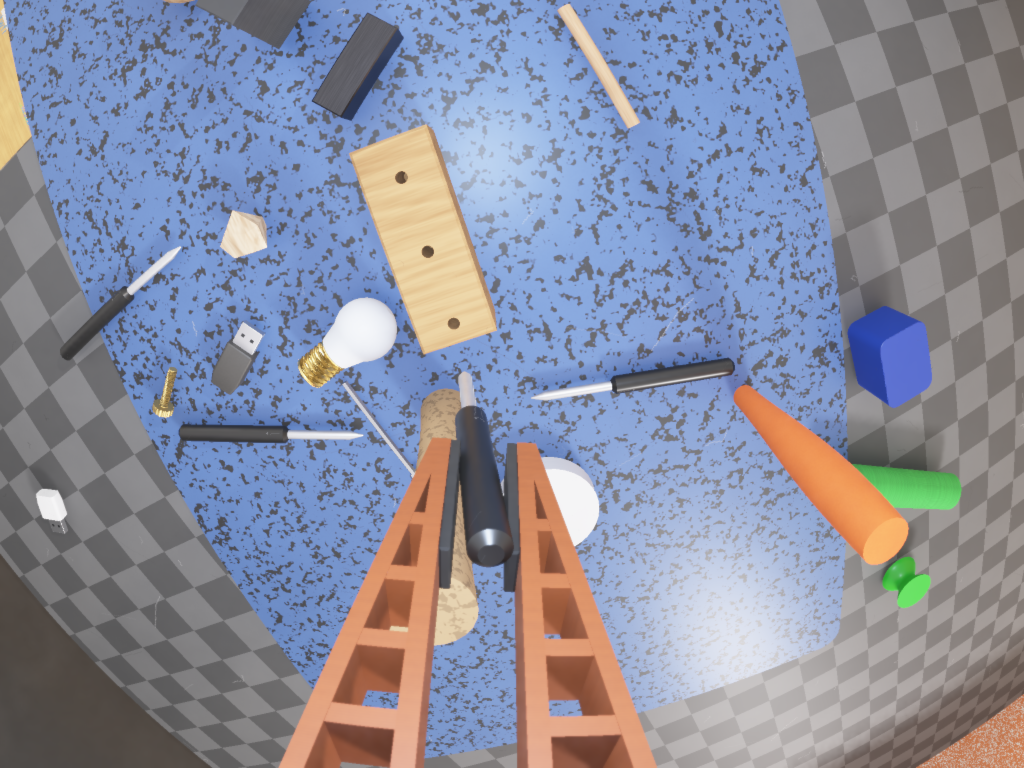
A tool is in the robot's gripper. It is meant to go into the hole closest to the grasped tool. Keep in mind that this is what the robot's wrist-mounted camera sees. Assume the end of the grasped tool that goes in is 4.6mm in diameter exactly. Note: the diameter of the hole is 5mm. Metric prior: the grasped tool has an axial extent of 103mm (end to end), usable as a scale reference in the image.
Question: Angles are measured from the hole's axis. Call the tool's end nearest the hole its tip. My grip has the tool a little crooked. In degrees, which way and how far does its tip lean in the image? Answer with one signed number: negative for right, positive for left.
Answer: 4°

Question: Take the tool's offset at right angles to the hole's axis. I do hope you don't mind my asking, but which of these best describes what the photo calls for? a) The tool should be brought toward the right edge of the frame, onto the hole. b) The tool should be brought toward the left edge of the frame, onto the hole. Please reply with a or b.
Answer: b

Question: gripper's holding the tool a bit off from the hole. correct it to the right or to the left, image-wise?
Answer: to the left

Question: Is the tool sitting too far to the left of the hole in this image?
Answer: No

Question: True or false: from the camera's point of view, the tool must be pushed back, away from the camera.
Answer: False

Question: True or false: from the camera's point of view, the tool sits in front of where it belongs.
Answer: False

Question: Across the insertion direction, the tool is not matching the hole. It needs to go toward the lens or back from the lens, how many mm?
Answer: Toward the lens, 6.9 mm.
